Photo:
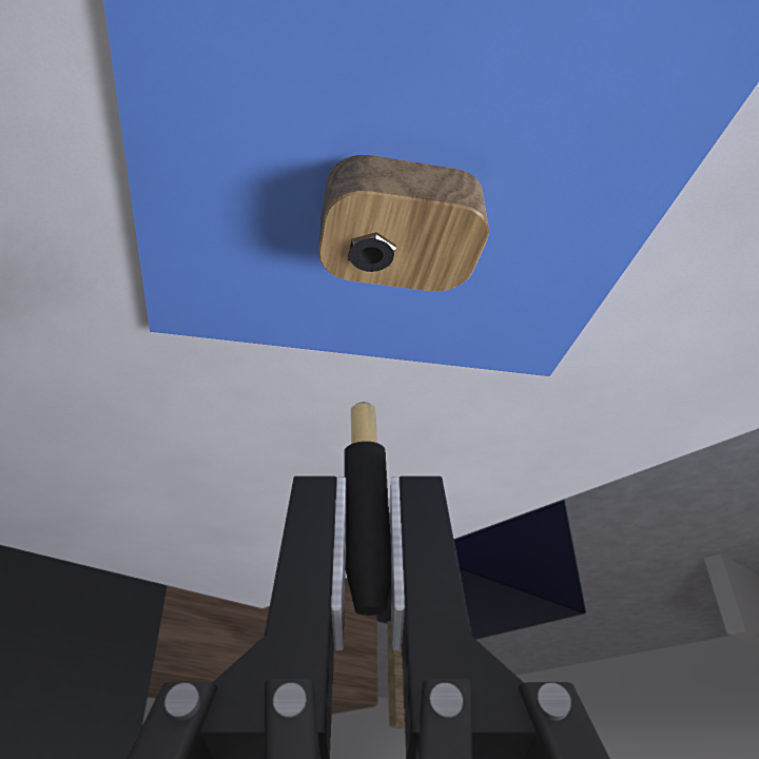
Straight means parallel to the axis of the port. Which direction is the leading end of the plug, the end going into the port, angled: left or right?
left

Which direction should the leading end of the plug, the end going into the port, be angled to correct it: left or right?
right

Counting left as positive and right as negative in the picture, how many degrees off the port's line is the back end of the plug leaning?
-2°

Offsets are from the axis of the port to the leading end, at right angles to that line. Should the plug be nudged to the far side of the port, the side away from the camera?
No

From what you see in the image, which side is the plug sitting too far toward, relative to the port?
The left

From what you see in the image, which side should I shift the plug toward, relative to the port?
The right
